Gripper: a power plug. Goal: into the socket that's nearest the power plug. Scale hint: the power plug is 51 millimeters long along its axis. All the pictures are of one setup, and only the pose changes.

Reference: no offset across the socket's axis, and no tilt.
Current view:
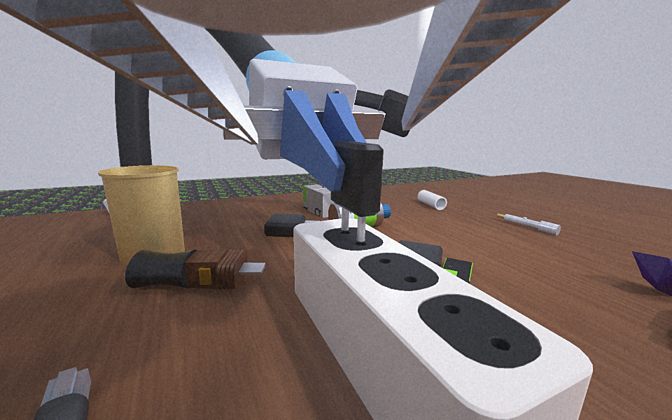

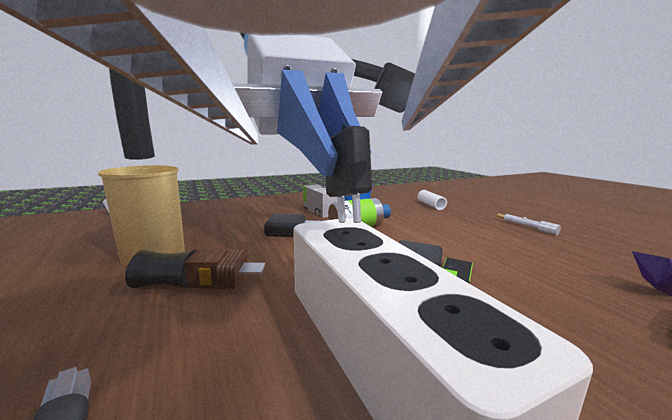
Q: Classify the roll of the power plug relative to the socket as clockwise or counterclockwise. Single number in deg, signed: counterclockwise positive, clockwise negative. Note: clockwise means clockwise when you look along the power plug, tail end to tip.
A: 0
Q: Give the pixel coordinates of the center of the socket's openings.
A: [352, 237]

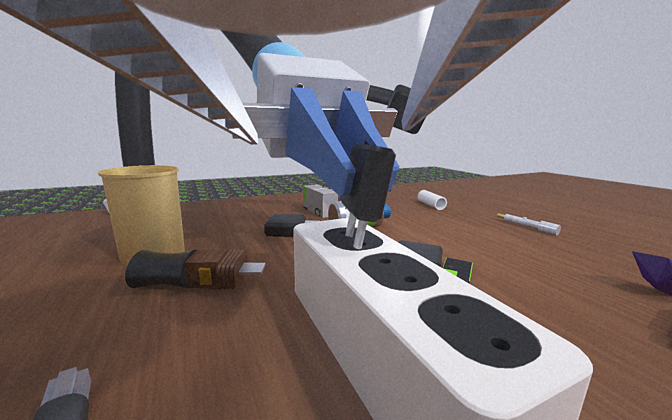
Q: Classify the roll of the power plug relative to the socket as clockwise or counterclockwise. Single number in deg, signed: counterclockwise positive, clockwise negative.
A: -14
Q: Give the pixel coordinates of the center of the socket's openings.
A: [352, 237]

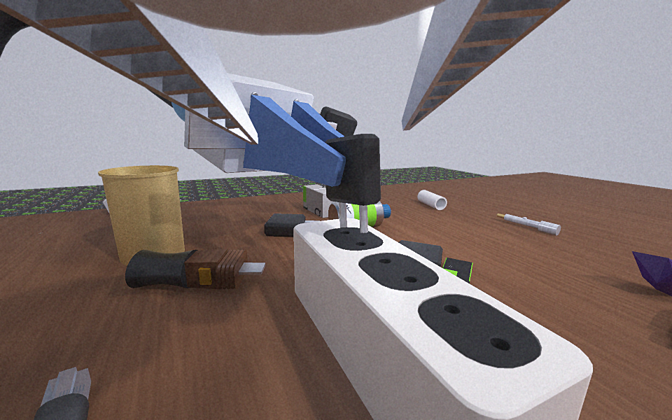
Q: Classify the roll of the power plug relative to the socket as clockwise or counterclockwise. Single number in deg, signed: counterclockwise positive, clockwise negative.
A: 9
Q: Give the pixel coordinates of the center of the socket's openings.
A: [352, 237]
